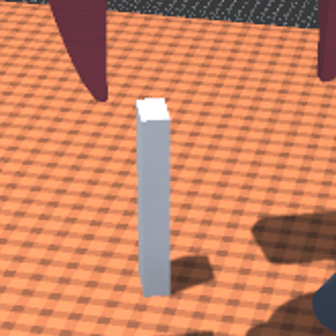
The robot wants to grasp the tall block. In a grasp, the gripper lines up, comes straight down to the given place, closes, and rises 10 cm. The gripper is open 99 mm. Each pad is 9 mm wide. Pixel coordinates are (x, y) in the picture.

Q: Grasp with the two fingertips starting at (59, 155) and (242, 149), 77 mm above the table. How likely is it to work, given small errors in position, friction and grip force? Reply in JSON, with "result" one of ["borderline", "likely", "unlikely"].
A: {"result": "likely"}
